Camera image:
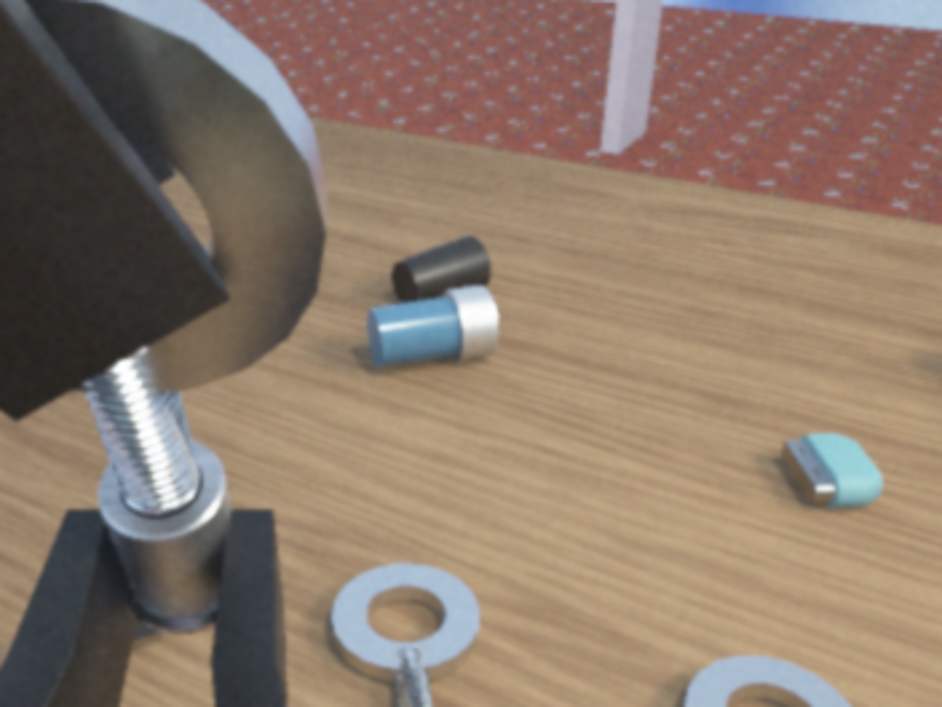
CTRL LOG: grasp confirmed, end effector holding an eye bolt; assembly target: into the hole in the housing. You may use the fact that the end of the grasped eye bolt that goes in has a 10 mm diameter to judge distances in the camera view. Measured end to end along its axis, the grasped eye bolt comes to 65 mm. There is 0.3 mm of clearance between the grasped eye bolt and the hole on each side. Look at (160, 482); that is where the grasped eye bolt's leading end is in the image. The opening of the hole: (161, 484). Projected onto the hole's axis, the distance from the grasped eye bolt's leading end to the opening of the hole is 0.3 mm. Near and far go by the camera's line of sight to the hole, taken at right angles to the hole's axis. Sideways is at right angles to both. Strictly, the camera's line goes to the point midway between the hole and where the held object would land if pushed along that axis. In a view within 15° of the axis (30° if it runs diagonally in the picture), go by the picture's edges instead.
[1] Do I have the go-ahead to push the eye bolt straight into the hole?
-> Yes. It's lined up and straight, so guide it straight in.

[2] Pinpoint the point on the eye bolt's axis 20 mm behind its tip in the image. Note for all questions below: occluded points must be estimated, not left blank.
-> (128, 377)

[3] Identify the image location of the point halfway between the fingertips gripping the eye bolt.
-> (93, 275)

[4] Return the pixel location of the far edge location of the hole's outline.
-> (151, 452)

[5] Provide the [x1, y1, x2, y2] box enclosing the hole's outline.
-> [118, 450, 203, 519]

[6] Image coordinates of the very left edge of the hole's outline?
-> (119, 496)

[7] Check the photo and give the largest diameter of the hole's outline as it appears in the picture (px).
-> 86 px

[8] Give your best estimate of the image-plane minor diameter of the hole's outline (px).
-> 67 px

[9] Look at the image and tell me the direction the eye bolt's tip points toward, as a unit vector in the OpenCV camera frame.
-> [0.00, 0.60, 0.80]

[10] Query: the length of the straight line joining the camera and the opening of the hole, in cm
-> 12.7 cm

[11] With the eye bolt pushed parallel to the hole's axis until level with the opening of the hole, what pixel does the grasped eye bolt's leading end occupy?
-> (161, 484)

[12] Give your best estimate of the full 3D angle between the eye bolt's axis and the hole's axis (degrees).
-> 0°
